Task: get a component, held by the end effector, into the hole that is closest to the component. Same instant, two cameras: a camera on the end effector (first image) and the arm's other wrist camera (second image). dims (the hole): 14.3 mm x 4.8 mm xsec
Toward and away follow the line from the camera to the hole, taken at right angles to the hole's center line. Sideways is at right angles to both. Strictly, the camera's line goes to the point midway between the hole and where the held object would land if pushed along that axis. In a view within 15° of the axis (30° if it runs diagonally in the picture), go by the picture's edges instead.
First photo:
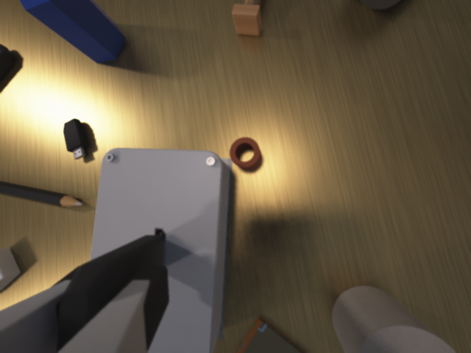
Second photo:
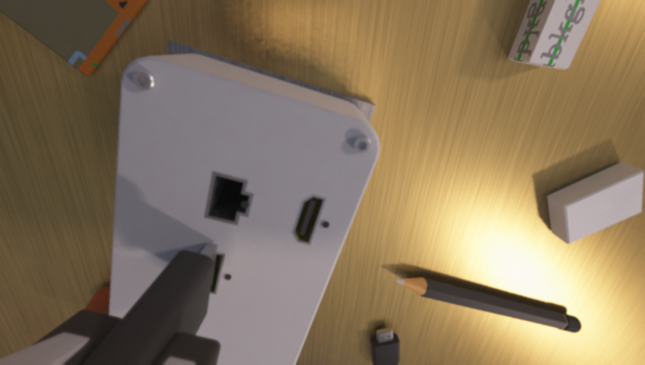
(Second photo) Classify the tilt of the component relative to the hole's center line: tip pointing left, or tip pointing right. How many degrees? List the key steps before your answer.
Tip at (207, 262)
30 mm back along its center line: (145, 356)
If it were straight, that would be at (160, 360)
The difference has a component of 15.9 px left
At about 5.34 px/mm, that's 15.9 / 5.34 = 3.0 mm
Its tail end leans asin(3.0 / 30) = 6° that way, so its tip points right
Final answer: Right, 6°
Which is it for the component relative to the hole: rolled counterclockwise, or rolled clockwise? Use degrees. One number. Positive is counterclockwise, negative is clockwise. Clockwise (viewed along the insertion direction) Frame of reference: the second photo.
3
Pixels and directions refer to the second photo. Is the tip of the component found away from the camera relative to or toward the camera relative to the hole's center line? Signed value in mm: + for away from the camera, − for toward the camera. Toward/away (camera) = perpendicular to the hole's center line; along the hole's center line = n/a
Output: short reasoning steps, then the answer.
The second photo: tip at (207, 262), hole at (210, 272)
The first photo: tip at (160, 253), hole at (159, 244)
Let g be the gap along the axis, d the offset away from the second photo's camera, and s the offset to the right in the second photo
s ≈ -1.9 mm
In the second photo it looks -2.3 mm out along the axis: 0.68 g + 0.73 d + 0.01 s = -2.3
In the first photo it looks 0.9 mm out along the axis: 0.49 g - 0.56 d + 0.67 s = 0.9
Solving: g = 0.4 mm, d = -3.5 mm
Final answer: -3.5
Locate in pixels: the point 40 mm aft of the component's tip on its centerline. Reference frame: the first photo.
(101, 301)
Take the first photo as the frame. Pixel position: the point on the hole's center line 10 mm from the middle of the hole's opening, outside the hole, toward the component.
(147, 250)
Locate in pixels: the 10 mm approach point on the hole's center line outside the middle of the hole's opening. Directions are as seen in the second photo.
(198, 298)
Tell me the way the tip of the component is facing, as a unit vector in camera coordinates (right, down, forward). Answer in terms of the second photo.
[0.06, -0.37, 0.93]
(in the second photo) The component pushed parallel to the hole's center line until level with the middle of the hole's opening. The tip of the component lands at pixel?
(207, 261)
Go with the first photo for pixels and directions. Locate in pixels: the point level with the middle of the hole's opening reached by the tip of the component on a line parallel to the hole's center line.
(161, 253)
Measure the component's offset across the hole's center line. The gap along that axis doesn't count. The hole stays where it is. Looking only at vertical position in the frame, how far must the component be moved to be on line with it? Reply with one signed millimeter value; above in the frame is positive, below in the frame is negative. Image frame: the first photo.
+3.8 mm
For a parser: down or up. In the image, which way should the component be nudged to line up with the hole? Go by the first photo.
up
